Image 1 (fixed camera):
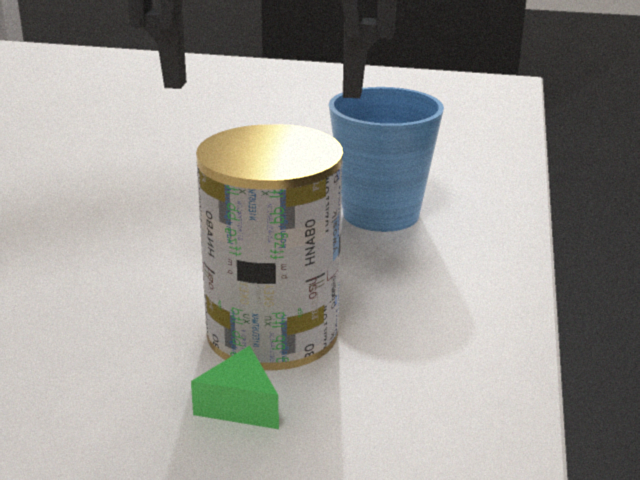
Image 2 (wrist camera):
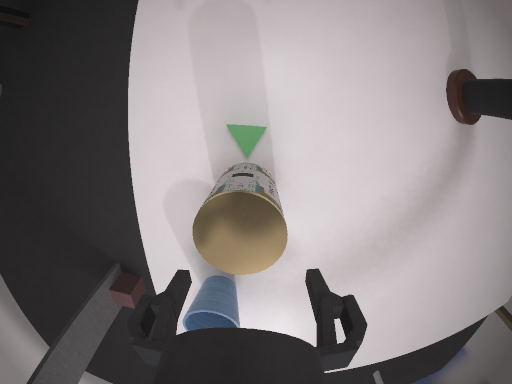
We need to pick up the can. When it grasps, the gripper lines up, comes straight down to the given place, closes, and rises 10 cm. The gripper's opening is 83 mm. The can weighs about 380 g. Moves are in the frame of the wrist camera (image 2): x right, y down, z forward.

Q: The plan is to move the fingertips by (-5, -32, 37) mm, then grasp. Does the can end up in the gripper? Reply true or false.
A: true

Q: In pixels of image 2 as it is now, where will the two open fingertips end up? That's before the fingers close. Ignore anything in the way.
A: (195, 226) and (292, 224)
